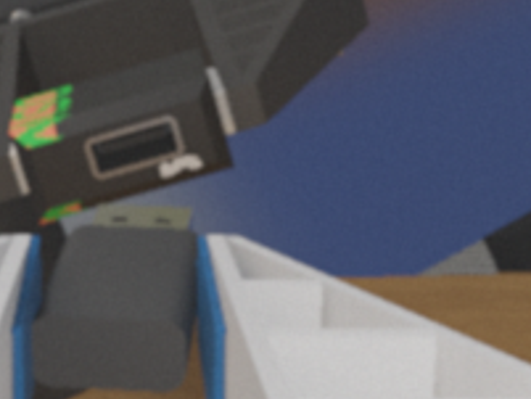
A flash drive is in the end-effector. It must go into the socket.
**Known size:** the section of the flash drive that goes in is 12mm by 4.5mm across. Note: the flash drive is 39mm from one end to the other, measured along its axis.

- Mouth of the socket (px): (134, 147)
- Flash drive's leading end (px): (145, 221)
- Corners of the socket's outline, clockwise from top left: (88, 143), (170, 119), (179, 151), (98, 175)
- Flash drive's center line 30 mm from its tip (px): (117, 317)
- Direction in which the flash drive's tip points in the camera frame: [0.12, -0.31, 0.94]
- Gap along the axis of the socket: 30.8 mm
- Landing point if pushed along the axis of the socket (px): (138, 157)

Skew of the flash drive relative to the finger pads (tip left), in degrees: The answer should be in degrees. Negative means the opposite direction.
-7

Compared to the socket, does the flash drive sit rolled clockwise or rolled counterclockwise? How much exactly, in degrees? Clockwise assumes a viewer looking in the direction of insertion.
Clockwise, 16 degrees

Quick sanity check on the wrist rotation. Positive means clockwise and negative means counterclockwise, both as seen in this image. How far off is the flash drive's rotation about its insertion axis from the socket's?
16°

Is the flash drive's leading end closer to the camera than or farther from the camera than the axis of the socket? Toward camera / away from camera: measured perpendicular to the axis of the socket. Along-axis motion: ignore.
Farther

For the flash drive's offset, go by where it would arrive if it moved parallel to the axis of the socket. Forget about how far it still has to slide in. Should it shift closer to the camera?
Yes

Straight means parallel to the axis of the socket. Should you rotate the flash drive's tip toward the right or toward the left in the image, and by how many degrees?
Toward the left, 8°

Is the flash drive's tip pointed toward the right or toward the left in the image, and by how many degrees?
Toward the right, 8°
